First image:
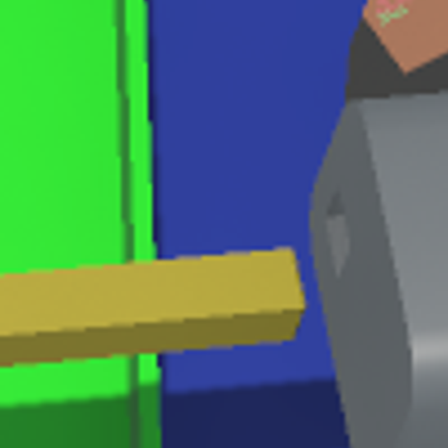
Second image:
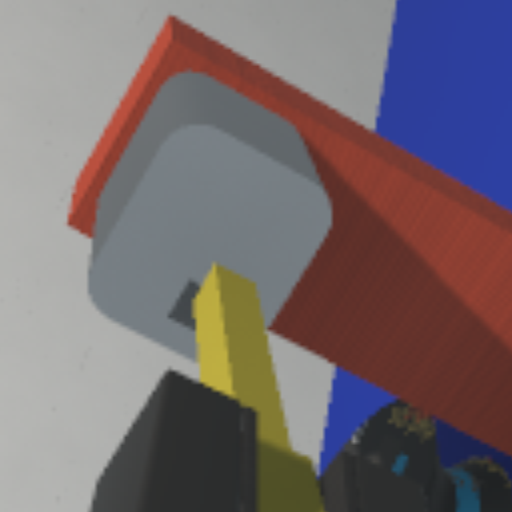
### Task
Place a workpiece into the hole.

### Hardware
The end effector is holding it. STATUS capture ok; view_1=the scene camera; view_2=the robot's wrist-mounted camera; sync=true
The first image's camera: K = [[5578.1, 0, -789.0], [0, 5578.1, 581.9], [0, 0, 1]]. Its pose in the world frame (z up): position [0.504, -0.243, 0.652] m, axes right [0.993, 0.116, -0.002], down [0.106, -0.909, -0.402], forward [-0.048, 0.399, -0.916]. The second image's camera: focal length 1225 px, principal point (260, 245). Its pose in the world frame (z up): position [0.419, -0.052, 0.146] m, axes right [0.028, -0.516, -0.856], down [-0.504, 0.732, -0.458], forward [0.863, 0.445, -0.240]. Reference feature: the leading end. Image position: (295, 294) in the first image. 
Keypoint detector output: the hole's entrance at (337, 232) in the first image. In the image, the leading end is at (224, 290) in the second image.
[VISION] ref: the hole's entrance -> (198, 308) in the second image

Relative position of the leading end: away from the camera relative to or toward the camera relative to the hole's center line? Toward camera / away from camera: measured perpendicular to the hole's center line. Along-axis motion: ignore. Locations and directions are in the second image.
Toward

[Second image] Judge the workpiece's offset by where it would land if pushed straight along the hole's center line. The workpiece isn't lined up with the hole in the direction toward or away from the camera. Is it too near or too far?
Too near

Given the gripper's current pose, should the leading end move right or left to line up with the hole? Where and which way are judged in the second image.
Left

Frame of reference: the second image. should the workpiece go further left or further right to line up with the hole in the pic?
further left

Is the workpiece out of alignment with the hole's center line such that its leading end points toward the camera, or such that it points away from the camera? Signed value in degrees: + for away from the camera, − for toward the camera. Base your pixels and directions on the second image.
0.0

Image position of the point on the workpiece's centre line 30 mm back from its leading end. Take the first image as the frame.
(27, 318)

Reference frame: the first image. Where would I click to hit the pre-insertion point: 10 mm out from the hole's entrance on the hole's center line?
(248, 240)

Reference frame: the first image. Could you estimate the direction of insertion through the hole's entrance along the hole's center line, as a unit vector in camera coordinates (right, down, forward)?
[1.00, -0.09, 0.04]

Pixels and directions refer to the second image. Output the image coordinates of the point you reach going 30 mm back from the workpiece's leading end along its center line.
(236, 369)

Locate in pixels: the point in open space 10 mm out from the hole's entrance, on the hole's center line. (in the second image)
(200, 332)

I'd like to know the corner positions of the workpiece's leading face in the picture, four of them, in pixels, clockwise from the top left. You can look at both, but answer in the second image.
(216, 265), (251, 282), (232, 315), (197, 298)

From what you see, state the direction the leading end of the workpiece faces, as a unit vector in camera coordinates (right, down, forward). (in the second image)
[-0.08, -0.34, 0.94]

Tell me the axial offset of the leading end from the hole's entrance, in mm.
6 mm

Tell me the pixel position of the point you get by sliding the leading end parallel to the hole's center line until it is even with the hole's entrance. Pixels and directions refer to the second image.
(222, 278)

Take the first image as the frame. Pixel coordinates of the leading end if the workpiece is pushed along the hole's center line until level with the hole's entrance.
(347, 289)

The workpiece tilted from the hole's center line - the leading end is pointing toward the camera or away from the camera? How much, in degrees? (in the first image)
0.0°
